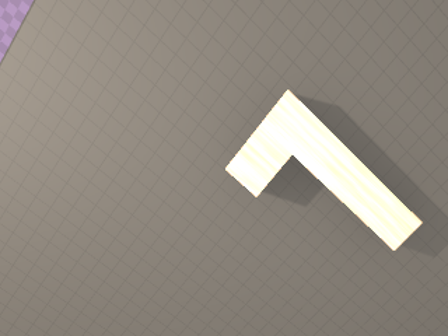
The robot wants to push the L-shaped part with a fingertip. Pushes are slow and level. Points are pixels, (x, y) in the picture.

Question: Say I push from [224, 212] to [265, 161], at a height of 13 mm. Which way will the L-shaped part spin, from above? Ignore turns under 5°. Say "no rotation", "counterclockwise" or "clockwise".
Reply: clockwise
